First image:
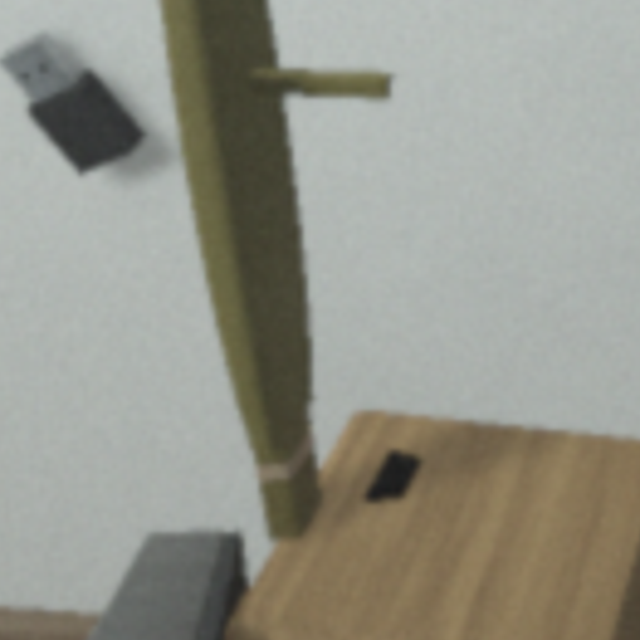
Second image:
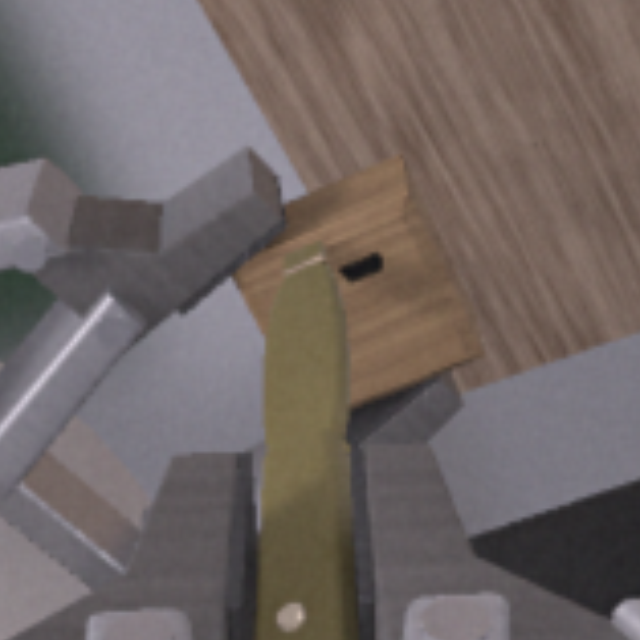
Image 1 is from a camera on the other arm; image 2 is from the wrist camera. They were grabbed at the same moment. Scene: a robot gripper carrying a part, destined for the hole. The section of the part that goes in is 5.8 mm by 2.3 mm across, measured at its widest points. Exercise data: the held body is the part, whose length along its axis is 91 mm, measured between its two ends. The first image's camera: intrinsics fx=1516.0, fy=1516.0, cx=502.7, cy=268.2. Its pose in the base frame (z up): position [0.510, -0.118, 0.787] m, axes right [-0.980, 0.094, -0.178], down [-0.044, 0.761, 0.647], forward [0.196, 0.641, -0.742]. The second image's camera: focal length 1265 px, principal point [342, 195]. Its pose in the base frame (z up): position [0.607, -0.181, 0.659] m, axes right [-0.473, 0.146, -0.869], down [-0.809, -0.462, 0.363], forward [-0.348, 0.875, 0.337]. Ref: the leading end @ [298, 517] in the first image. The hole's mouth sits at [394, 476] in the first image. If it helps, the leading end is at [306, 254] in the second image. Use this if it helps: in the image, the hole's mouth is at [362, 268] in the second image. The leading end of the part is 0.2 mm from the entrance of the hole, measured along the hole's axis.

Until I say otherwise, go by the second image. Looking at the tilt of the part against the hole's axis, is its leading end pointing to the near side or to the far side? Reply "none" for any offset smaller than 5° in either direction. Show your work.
Leading end at [306, 254]
50 mm back along its center line: [306, 471]
If it were straight, that would be at [298, 478]
The difference has a component of 6.3 px to the near side
At about 8.66 px/mm, that's 6.3 / 8.66 = 0.7 mm
Its back end leans asin(0.7 / 50) = 1° that way, so its leading end points to the far side
Answer: none

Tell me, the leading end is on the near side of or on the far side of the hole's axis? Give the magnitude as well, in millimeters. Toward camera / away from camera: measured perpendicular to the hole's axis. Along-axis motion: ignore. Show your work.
The second image: leading end at [306, 254], hole at [362, 268]
The first image: leading end at [298, 517], hole at [394, 476]
Let g be the gap along the axis, d the offset away from the second image's camera, and s the offset to the right in the second image
s ≈ -7.5 mm
In the second image it looks -2.3 mm out along the axis: 0.44 g + 0.9 d + 0.04 s = -2.3
In the first image it looks -2.0 mm out along the axis: 0.8 g - 0.44 d + 0.42 s = -2.0
Solving: g = 0.2 mm, d = -2.3 mm
Answer: 2.3 mm to the near side

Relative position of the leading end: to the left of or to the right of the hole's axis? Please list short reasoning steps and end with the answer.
Leading end at [306, 254], hole at [362, 268]
Gap along the axis ≈ 0.2 mm
Pushed straight in, it lands at [306, 253]
Its miss has a component of 56.4 px left
Scale that way ≈ 7.5 px/mm
Offset = 56.4 / 7.5 = 7.5 mm
Answer: left

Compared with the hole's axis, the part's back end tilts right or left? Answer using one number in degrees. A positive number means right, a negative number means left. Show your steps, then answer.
Leading end at [306, 254]
50 mm back along its center line: [306, 471]
If it were straight, that would be at [298, 478]
The difference has a component of 8.4 px right
At about 10.38 px/mm, that's 8.4 / 10.38 = 0.8 mm
Its back end leans asin(0.8 / 50) = 1° that way, so its leading end points left
Answer: +1
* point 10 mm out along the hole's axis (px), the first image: [380, 362]
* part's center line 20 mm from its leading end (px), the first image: [258, 268]
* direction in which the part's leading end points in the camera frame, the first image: [0.06, 0.88, 0.48]
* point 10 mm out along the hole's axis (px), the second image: [364, 303]
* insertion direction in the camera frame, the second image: [-0.01, -0.39, 0.92]
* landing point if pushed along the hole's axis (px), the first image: [298, 520]
